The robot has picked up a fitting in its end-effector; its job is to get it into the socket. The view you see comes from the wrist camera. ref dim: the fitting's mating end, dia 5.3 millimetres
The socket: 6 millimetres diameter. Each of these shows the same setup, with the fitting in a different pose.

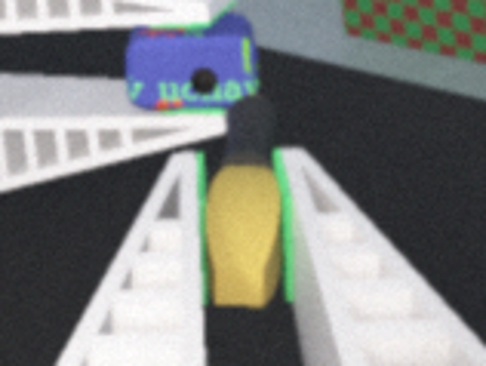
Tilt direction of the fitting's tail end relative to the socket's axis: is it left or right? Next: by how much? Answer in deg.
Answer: left, 5 degrees
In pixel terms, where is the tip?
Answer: (253, 105)
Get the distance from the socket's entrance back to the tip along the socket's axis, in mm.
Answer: 7 mm

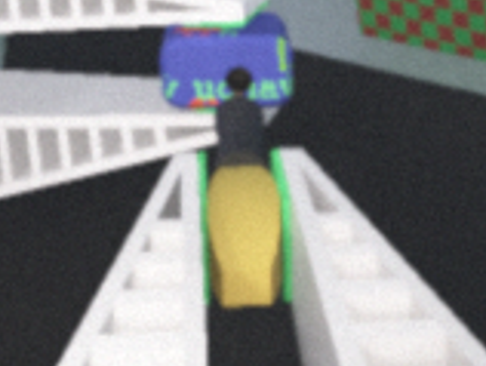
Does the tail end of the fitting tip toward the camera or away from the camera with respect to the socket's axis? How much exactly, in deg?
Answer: 0 degrees
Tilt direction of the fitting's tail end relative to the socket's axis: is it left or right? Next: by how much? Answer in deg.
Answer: 0 degrees
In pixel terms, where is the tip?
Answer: (238, 106)
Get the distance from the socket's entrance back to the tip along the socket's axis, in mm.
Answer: 7 mm

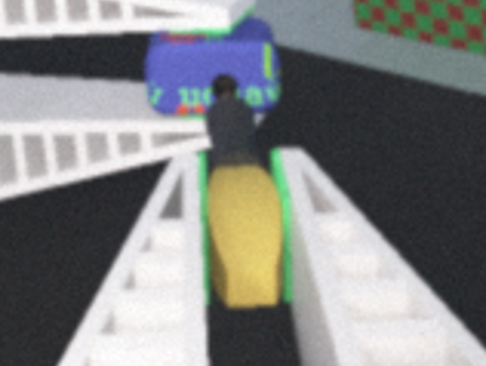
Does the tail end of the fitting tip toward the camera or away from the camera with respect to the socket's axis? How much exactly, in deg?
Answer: toward, 1 degree
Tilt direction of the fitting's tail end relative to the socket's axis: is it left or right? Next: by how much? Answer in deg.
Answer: right, 3 degrees
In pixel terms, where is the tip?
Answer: (228, 106)
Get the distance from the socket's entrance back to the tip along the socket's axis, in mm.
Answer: 6 mm

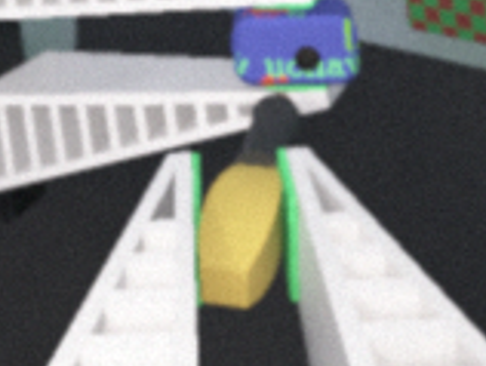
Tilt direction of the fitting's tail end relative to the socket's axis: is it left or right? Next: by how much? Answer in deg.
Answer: left, 9 degrees
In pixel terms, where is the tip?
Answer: (281, 104)
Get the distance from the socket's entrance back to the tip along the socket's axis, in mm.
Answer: 18 mm

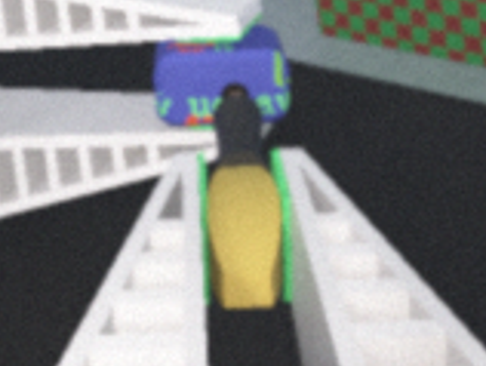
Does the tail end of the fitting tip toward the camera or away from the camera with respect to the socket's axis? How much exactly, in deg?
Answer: 0 degrees
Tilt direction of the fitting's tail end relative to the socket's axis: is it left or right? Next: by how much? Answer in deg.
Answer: left, 2 degrees
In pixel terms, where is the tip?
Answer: (236, 104)
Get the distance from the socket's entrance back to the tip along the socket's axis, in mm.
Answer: 4 mm

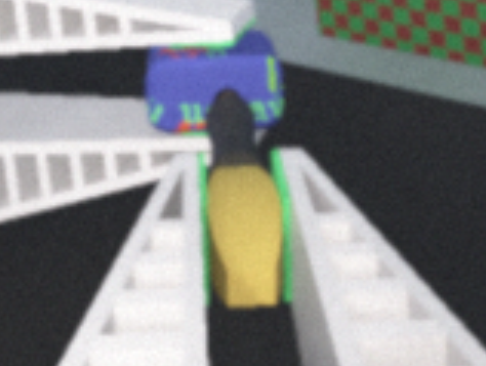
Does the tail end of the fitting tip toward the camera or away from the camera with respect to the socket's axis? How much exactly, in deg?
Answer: 0 degrees
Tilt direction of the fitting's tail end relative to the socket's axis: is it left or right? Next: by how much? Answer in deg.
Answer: 0 degrees
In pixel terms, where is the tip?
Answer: (228, 106)
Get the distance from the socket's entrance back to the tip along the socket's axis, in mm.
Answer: 2 mm

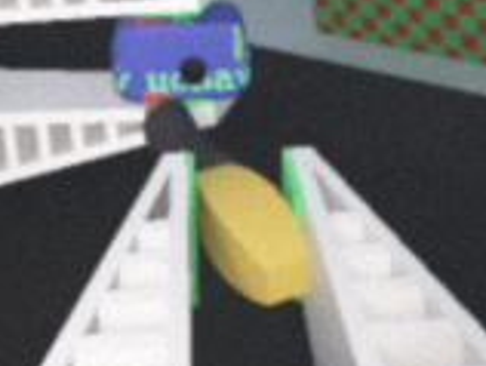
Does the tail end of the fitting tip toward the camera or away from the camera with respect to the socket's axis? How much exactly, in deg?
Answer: 0 degrees
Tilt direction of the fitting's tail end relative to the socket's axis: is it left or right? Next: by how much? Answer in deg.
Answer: right, 21 degrees
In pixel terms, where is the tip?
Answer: (156, 111)
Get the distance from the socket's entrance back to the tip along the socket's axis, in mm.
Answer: 3 mm
